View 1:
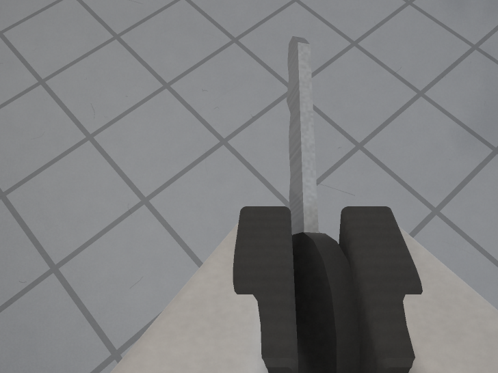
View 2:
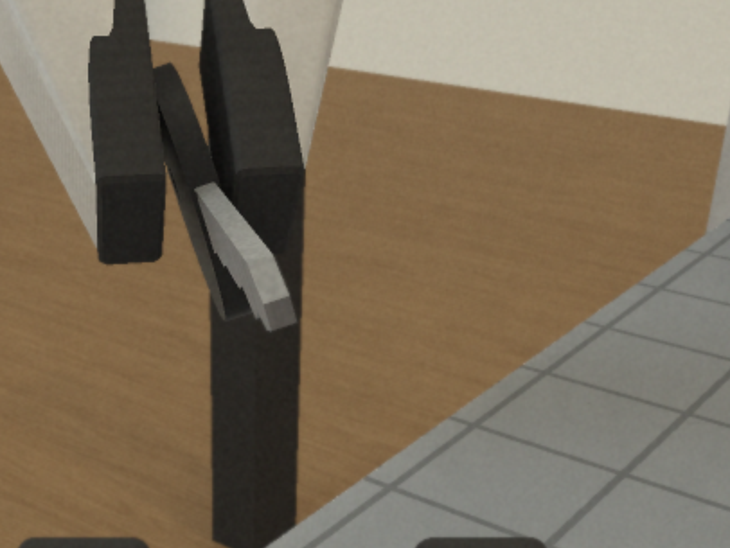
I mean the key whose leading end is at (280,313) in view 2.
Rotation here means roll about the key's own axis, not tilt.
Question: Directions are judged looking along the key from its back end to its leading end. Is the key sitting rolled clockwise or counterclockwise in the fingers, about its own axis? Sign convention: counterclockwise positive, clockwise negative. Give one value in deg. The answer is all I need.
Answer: -15.5
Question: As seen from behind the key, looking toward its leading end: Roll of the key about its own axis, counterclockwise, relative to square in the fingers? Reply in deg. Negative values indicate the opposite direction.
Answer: -15.5
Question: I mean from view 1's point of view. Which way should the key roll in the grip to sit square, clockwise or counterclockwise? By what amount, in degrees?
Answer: 15.5° counterclockwise
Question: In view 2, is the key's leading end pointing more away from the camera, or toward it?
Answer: Toward
